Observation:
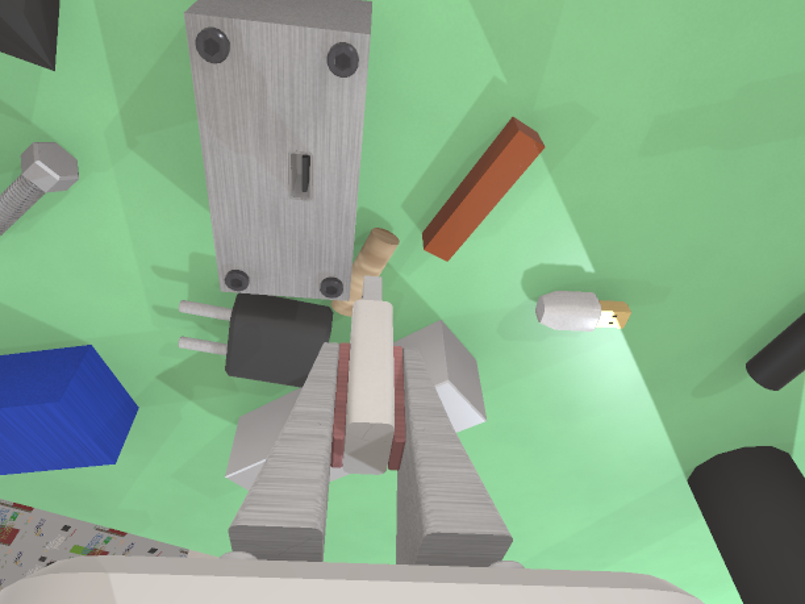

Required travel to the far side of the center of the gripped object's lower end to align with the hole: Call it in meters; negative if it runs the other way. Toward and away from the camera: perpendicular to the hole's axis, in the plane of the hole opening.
-0.0203

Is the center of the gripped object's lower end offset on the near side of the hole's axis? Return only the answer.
No

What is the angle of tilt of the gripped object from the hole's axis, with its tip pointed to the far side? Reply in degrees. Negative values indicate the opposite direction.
-1

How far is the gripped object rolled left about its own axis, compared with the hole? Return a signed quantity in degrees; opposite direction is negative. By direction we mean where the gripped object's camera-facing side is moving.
0

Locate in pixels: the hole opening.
[300, 176]

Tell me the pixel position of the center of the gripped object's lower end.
[371, 293]

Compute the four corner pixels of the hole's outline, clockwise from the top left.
[290, 153], [310, 155], [309, 198], [291, 196]

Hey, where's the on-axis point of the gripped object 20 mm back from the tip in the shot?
[369, 351]

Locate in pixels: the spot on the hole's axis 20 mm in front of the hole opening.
[290, 220]

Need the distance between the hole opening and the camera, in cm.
14.0 cm

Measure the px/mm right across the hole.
4.0

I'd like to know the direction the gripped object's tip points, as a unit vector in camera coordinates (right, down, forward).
[-0.01, -0.67, 0.74]

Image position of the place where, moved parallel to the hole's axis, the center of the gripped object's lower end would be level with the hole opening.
[372, 251]

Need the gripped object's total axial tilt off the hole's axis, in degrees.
1 degree
